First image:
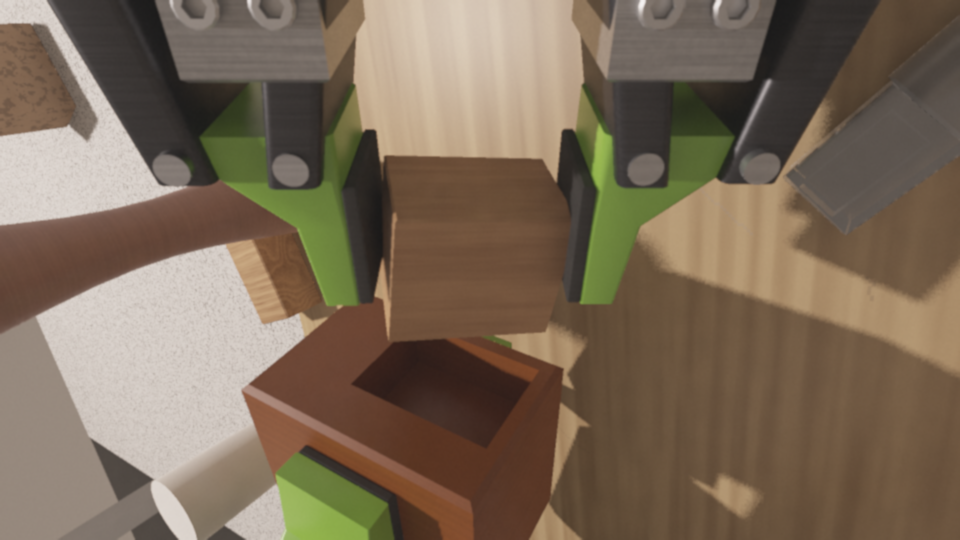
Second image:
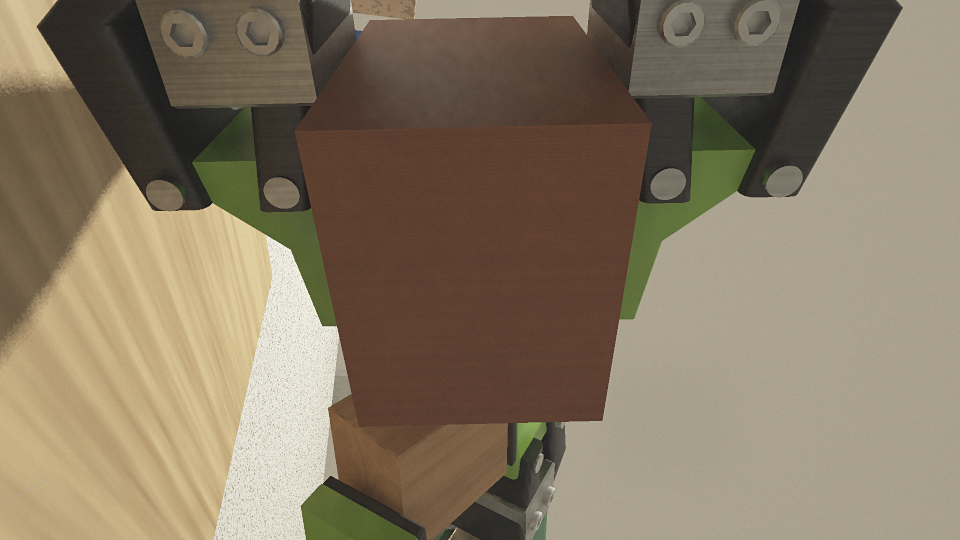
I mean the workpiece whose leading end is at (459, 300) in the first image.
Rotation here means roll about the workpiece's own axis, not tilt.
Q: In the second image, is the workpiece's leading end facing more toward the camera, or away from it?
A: toward
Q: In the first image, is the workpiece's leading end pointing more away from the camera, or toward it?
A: away
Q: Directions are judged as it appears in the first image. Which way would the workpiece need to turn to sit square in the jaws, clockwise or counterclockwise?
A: clockwise
